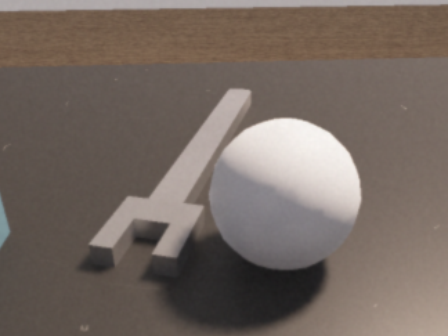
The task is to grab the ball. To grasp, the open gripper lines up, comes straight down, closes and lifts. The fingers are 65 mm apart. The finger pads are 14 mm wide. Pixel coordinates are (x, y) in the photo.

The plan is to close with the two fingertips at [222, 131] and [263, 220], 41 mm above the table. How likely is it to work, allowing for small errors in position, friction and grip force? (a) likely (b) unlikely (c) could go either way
c
